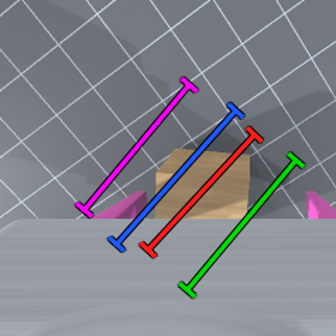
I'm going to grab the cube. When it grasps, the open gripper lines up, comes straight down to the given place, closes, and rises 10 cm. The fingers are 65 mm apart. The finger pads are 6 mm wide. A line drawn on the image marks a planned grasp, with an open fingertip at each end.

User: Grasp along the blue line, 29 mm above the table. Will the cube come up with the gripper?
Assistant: No
